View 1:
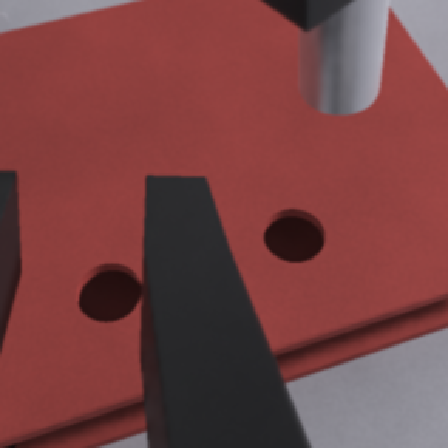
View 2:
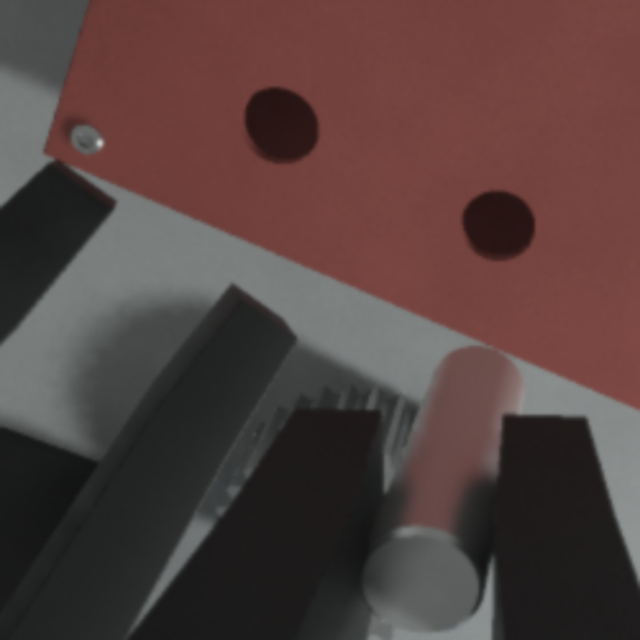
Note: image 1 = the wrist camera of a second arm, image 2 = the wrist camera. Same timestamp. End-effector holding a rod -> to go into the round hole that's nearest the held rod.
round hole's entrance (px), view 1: (294, 235)
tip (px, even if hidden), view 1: (338, 87)
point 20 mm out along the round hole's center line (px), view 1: (301, 171)
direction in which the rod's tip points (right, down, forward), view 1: [0.09, 0.64, 0.76]
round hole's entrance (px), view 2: (498, 226)
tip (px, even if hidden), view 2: (478, 386)
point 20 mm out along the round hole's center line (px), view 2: (490, 275)
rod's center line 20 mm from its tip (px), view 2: (454, 468)
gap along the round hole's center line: 44.5 mm
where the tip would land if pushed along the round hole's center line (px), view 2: (498, 253)
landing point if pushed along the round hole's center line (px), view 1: (312, 249)

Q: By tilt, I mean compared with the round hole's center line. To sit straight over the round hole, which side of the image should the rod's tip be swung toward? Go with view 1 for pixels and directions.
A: Left

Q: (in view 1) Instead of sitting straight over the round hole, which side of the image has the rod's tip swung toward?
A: Right

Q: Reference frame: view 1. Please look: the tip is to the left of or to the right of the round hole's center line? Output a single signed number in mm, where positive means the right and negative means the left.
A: 3.7

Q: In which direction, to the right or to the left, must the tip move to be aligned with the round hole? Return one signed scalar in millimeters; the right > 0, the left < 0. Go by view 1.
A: -3.7

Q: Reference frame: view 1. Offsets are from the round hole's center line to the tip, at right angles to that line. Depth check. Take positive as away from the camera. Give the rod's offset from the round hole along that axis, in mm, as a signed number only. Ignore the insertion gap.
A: -2.5

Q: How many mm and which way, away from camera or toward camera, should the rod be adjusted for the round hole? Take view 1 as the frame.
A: 2.5 mm away from the camera.

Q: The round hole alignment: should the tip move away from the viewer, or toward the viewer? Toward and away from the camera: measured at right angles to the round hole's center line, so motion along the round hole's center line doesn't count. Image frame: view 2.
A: toward

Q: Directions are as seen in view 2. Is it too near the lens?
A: No

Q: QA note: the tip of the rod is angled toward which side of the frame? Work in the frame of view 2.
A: Right

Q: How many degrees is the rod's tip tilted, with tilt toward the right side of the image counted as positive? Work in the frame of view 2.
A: 3°
